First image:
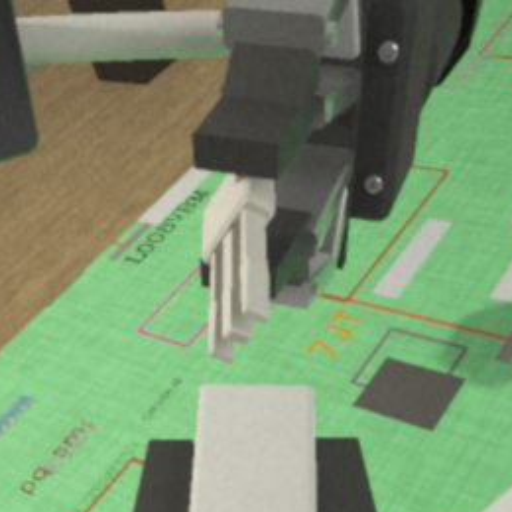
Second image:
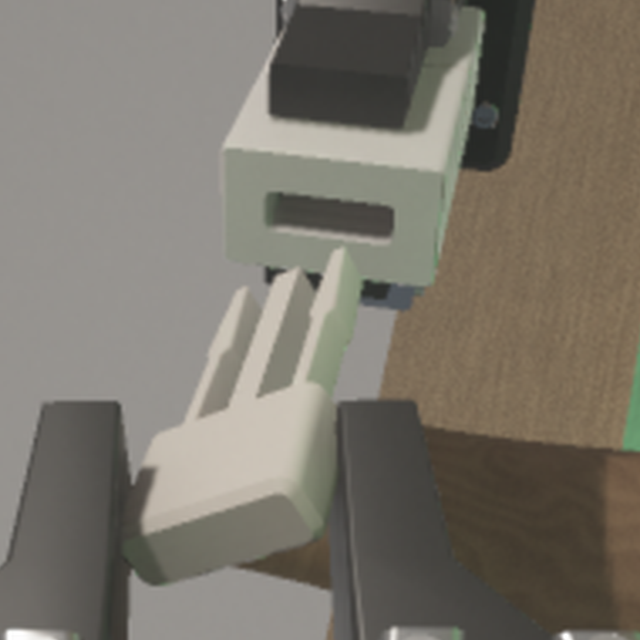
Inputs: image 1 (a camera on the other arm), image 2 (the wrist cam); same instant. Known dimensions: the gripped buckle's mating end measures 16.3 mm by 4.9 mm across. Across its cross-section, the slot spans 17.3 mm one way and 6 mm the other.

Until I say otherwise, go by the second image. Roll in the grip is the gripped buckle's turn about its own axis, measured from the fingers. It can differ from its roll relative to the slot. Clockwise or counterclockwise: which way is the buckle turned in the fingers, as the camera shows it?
counterclockwise
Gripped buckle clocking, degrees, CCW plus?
+30°
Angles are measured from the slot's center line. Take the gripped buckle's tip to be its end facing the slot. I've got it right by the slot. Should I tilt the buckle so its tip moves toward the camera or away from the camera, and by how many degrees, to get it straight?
Tip toward the camera, 3°
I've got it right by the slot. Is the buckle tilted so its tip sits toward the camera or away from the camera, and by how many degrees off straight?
Tip away from the camera, 3°
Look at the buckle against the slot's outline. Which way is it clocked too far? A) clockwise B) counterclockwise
B
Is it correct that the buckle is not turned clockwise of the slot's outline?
Yes
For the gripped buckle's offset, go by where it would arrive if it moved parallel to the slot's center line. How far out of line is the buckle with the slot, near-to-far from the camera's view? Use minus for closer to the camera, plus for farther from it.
-4 mm
